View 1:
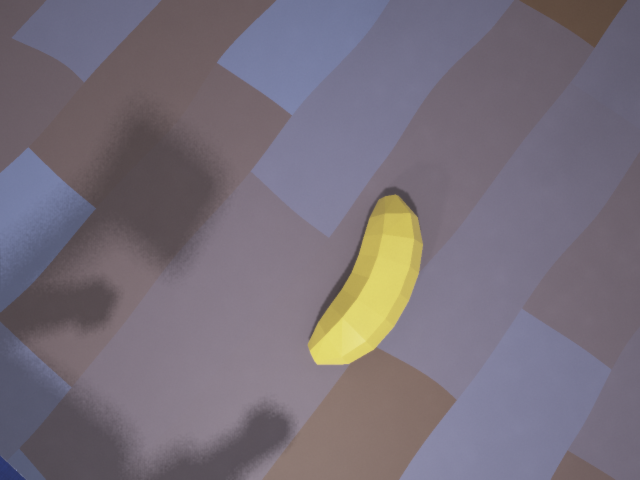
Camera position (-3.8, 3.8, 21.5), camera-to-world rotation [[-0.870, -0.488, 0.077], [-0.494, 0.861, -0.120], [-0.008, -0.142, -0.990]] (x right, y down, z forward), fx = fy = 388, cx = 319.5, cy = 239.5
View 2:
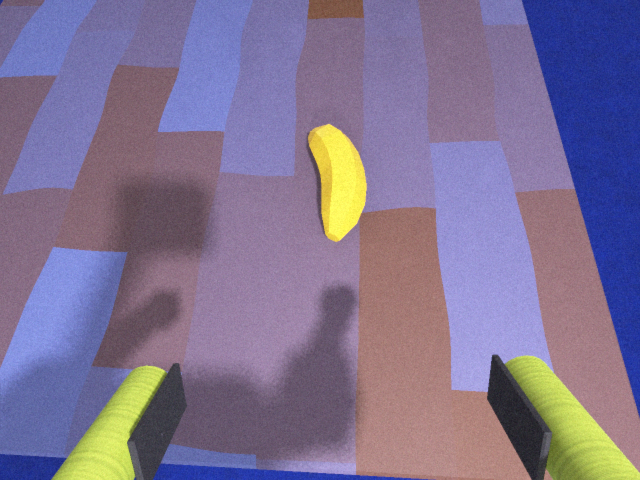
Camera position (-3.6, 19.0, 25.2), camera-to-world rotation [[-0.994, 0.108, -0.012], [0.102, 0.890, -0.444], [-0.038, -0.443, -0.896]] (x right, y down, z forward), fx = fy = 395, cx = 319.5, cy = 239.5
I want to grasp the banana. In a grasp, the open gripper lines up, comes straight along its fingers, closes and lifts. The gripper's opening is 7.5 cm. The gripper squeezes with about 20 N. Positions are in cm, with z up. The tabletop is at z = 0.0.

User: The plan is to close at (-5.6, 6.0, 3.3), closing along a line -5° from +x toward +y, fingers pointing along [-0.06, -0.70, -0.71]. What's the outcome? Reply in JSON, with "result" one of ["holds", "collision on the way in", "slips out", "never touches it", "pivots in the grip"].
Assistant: {"result": "never touches it"}
